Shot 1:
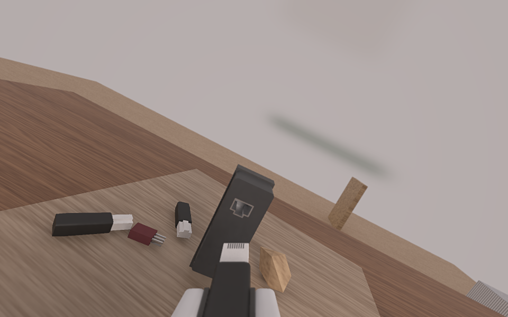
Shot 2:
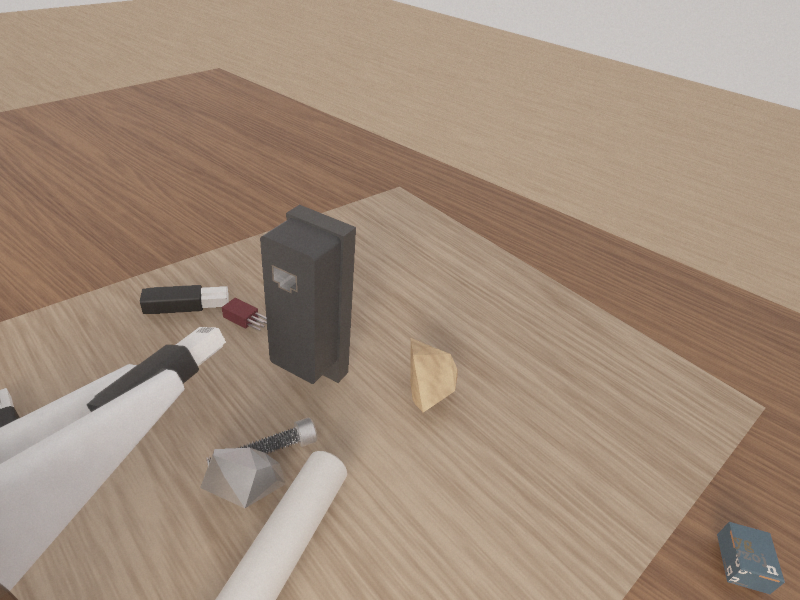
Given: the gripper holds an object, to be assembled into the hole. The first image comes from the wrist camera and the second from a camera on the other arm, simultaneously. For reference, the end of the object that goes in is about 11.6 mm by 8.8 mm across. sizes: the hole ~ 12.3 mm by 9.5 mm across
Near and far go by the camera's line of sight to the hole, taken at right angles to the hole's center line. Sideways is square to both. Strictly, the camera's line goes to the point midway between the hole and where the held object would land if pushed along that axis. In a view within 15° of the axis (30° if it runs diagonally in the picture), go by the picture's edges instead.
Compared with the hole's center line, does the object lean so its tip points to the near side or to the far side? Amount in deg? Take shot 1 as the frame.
Near side, 1°

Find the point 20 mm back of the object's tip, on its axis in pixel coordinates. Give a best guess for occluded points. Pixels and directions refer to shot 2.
(172, 365)

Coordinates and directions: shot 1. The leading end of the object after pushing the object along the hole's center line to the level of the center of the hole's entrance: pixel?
(241, 208)

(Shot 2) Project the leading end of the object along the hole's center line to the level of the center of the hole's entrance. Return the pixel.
(284, 280)

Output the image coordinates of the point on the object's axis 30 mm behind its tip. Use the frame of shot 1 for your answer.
(229, 307)

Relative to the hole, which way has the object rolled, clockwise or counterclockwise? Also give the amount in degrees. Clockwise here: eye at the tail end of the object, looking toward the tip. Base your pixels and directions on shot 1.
Counterclockwise, 26°

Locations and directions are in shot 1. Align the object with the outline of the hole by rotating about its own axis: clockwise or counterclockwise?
Clockwise

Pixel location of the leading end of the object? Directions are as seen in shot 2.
(213, 334)

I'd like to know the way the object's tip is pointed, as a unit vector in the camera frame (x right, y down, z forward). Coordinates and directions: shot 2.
[0.50, -0.52, 0.69]

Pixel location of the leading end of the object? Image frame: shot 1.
(236, 249)

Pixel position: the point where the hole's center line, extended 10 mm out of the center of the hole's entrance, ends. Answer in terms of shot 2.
(269, 289)

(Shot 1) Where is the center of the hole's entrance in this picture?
(241, 207)

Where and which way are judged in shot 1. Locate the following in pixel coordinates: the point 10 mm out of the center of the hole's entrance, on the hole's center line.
(240, 214)

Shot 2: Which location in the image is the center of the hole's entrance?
(284, 278)

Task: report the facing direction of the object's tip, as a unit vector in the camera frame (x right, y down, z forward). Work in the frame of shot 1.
[0.00, -0.22, 0.97]

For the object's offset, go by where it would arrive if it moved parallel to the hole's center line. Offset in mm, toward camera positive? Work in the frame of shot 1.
-0.8 mm
